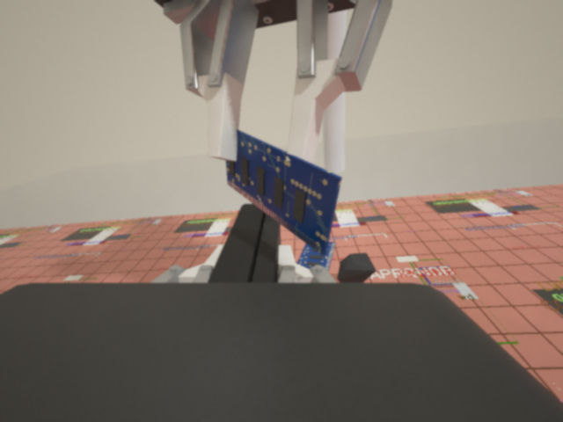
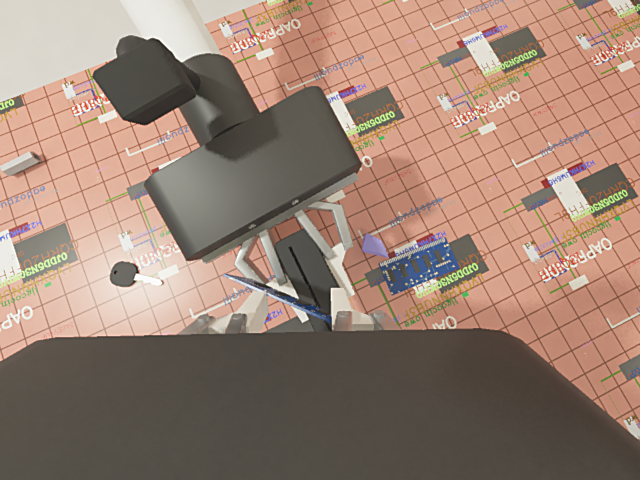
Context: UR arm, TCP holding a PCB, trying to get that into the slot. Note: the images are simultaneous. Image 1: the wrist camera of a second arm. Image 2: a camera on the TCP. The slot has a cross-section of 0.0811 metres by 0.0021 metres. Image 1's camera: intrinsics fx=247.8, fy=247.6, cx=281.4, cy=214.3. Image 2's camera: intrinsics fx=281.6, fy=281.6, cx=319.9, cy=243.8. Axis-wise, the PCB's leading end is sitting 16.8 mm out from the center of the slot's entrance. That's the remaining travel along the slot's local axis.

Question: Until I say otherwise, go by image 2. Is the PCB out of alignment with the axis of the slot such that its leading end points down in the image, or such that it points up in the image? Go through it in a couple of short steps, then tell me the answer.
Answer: Leading end at [303, 302]
30 mm back along its center line: [289, 302]
If it were straight, that would be at [295, 307]
The difference has a component of 5.1 px up in the image
At about 1.85 px/mm, that's 5.1 / 1.85 = 2.8 mm
Its tail end leans asin(2.8 / 30) = 5° that way, so its leading end points down in the image
Answer: down
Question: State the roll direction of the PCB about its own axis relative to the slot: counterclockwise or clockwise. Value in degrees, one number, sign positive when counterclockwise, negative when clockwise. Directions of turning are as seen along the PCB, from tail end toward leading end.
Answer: 42
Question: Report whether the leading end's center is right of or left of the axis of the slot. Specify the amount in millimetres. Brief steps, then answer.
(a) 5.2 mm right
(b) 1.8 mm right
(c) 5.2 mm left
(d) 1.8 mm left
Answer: Leading end at [303, 302], slot at [314, 297]
Gap along the axis ≈ 16.8 mm
Pushed straight in, it lands at [306, 300]
Its miss has a component of 7.2 px left
Scale that way ≈ 1.39 px/mm
Offset = 7.2 / 1.39 = 5.2 mm
Answer: c
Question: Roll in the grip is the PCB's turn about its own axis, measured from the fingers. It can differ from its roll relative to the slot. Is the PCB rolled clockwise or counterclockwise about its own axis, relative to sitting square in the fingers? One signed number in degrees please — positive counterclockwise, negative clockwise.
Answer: -24
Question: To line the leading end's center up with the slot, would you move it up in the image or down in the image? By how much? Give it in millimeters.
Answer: up, 2.0 mm
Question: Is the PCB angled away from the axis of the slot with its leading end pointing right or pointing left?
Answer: right
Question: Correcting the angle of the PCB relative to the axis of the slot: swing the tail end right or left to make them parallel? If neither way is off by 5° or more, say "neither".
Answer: right
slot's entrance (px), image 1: [258, 240]
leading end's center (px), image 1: [267, 213]
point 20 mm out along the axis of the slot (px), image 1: [256, 207]
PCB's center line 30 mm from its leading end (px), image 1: [268, 159]
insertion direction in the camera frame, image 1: [0.01, 0.90, 0.44]
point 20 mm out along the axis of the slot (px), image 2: [310, 299]
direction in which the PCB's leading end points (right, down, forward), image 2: [0.20, 0.20, 0.96]
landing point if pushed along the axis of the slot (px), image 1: [268, 240]
